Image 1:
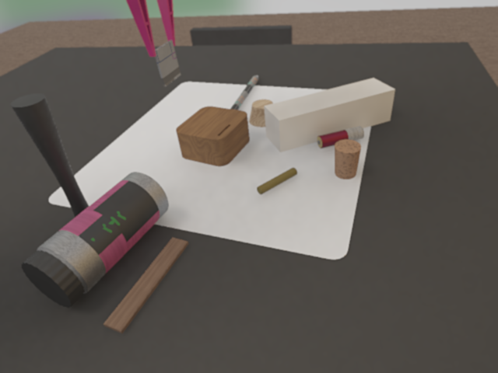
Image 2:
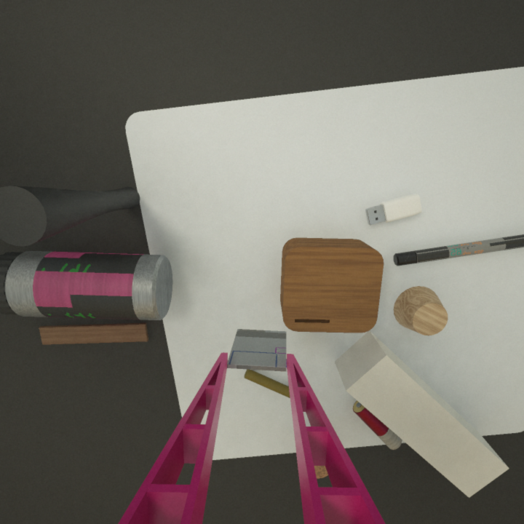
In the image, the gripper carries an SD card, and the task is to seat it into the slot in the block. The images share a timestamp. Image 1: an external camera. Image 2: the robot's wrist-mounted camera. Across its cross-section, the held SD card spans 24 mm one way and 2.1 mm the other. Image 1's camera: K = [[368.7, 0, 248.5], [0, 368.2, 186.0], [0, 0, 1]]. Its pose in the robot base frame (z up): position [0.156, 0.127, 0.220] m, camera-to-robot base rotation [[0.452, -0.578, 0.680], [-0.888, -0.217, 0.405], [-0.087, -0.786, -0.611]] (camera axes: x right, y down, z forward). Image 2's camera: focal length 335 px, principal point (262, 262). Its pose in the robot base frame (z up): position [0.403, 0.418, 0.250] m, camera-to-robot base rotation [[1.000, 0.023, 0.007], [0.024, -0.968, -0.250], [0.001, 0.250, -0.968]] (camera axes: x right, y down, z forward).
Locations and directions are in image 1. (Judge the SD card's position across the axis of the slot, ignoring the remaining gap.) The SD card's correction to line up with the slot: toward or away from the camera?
Away

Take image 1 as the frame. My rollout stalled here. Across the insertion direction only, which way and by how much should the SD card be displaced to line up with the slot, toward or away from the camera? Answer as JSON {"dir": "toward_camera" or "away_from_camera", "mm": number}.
{"dir": "away_from_camera", "mm": 14.5}

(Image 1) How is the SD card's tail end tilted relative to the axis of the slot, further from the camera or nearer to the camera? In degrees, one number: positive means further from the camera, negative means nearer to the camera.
-3

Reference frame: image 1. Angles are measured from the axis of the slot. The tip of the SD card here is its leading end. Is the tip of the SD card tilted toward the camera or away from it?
away

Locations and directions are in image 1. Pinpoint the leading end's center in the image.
(172, 80)

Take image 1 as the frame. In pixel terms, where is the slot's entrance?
(224, 130)

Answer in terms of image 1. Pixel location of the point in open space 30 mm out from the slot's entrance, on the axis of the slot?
(220, 103)

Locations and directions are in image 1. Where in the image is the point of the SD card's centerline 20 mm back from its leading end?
(166, 59)

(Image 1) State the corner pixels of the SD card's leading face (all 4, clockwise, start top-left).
(163, 86), (179, 74), (180, 75), (165, 86)

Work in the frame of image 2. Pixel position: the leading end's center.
(261, 331)

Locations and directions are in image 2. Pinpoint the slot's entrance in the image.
(312, 321)

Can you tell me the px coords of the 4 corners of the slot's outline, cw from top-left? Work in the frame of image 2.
(294, 319), (329, 319), (329, 323), (294, 322)

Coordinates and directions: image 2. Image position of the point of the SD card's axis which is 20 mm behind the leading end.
(258, 352)

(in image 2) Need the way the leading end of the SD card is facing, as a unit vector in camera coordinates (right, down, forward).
[0.06, -0.25, 0.97]

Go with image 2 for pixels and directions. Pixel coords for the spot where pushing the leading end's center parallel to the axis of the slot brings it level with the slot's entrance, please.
(261, 288)

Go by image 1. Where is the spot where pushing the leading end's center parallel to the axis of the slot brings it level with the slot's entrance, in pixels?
(186, 143)

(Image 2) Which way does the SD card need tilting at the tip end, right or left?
Left
